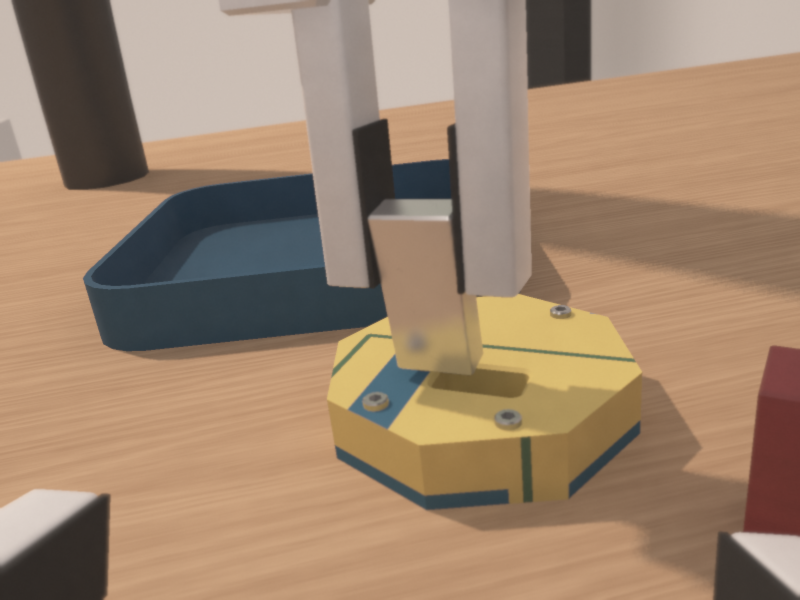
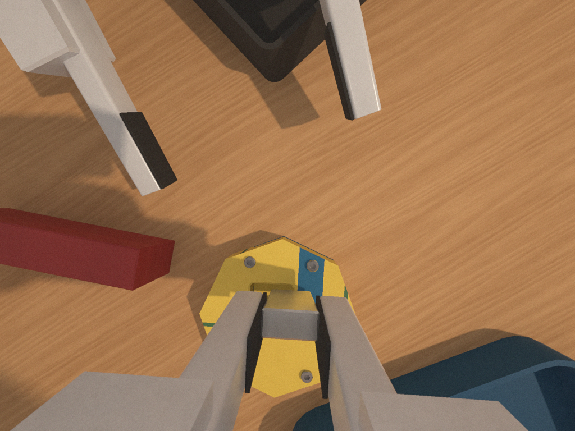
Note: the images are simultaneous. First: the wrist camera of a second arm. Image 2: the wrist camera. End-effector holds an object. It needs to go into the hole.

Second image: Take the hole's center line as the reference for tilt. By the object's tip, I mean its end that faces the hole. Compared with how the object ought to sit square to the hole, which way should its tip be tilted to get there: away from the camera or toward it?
Toward it
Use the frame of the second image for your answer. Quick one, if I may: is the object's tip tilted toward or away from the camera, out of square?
Away
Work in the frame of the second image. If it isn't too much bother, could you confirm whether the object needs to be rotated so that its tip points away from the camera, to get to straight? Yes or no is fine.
No
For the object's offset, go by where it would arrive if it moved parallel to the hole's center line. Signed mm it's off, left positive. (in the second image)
-8.8 mm
